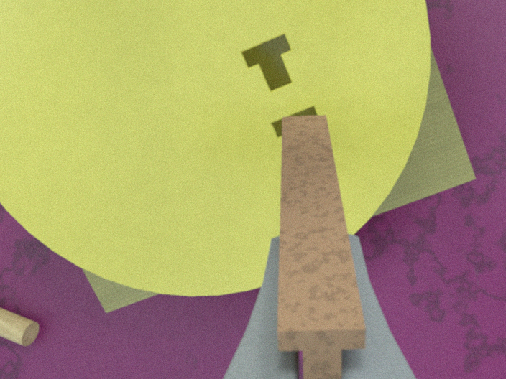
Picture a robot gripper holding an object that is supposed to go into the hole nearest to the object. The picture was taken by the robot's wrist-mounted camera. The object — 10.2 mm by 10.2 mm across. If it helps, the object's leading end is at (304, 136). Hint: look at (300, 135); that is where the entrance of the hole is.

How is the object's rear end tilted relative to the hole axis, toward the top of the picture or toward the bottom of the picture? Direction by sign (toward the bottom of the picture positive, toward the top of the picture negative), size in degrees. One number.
6.9
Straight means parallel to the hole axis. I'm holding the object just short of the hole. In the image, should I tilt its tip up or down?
Down
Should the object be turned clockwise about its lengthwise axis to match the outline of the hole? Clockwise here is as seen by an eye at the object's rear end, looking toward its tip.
No
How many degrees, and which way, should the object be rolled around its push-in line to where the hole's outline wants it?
20.4° counterclockwise.
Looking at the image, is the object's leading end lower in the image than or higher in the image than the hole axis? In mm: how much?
2 mm higher
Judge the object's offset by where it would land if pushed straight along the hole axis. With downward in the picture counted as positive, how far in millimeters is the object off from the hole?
-2 mm
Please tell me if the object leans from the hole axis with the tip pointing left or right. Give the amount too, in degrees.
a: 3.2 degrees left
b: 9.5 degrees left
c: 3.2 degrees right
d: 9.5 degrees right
a
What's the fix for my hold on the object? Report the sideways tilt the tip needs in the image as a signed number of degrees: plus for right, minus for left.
3.2°
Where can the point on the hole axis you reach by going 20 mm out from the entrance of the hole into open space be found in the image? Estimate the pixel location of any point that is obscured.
(297, 154)
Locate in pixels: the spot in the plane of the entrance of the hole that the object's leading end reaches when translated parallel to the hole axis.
(306, 127)
